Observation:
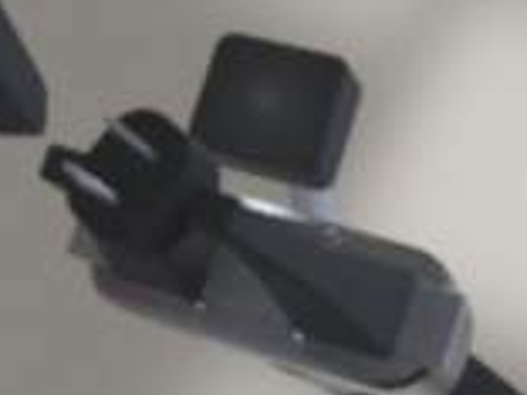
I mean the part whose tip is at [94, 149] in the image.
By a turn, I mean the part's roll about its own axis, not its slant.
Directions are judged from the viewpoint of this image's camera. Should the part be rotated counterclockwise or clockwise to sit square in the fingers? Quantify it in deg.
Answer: counterclockwise, 23°
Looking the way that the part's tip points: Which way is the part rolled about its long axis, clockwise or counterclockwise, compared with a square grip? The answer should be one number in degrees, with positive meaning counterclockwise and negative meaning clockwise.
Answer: 23
